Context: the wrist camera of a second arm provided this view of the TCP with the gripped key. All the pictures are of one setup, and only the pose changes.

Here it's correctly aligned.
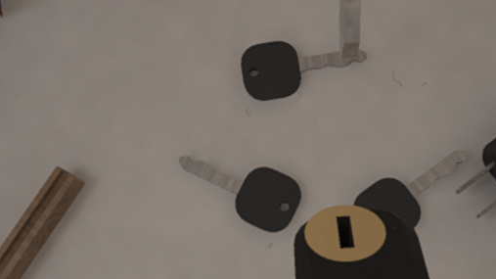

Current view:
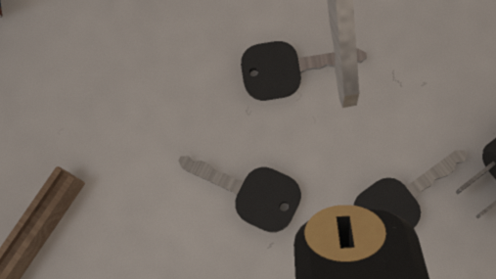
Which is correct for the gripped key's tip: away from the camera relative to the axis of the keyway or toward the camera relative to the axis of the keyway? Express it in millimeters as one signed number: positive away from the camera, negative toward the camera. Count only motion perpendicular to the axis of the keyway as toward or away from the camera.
-1.5

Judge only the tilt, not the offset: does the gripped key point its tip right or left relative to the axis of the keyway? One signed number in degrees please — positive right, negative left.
5

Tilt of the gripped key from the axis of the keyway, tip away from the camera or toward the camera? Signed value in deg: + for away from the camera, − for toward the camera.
0

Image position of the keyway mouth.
(345, 231)

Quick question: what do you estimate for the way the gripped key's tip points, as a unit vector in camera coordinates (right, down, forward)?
[0.10, 0.70, 0.71]

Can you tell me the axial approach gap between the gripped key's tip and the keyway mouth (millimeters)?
24.1 mm

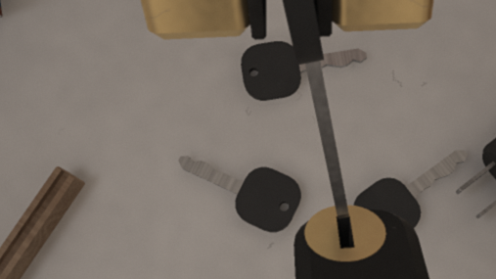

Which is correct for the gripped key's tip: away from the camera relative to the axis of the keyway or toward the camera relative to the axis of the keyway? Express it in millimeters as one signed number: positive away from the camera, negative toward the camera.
2.3

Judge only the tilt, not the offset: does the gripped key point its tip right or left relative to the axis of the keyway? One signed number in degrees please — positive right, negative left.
9

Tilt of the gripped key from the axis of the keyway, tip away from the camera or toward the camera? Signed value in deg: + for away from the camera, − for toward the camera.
1

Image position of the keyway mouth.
(345, 231)

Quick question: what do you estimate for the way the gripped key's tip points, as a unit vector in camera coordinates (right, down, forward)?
[0.16, 0.68, 0.72]

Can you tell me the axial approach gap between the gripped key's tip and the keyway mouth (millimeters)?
1.9 mm

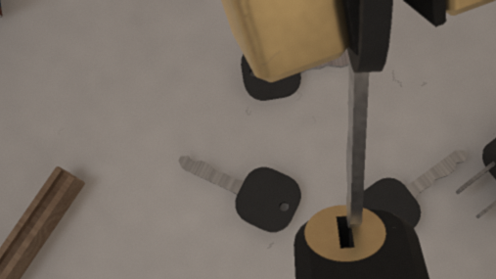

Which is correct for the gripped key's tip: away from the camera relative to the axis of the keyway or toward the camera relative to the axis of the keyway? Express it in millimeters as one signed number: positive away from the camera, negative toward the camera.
2.0

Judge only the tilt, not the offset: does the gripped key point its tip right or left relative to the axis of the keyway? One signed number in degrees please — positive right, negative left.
0

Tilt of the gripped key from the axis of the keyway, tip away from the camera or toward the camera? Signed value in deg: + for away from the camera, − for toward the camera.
0

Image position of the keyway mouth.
(345, 231)

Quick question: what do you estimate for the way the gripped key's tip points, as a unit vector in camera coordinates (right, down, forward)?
[0.01, 0.70, 0.72]

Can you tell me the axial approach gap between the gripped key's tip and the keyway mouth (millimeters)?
0.1 mm
